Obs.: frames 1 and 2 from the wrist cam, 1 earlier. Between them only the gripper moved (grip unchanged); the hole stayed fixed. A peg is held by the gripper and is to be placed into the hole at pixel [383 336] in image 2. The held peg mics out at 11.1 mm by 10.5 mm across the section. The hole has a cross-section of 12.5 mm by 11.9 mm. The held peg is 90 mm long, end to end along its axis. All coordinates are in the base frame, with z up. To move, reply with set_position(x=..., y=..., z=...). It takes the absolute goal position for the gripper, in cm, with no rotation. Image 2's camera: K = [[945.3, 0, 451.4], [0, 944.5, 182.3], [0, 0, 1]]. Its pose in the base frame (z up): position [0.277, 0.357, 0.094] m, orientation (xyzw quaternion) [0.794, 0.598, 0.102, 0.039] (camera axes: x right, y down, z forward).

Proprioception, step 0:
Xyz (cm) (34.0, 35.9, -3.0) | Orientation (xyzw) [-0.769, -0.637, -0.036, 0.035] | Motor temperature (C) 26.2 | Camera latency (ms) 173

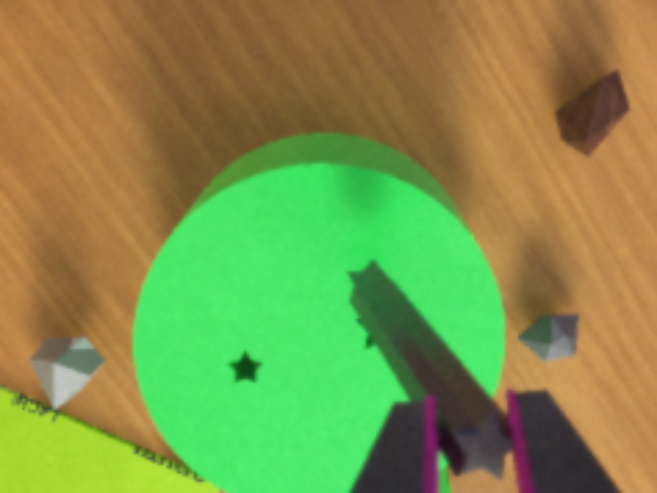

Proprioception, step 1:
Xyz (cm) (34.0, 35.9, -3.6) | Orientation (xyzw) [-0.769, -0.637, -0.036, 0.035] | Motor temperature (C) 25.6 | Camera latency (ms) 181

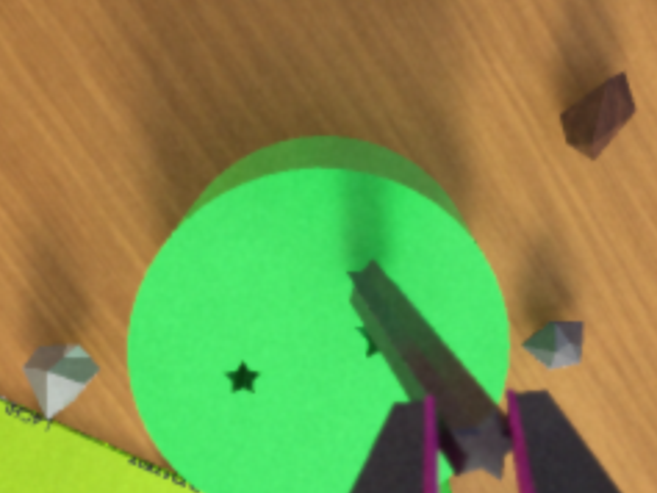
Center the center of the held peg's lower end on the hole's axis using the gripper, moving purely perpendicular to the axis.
set_position(x=35.4, y=35.9, z=-3.6)
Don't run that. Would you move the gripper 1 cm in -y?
set_position(x=34.0, y=34.9, z=-3.6)
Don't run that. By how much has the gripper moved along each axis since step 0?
(0.0, 0.0, -0.6)
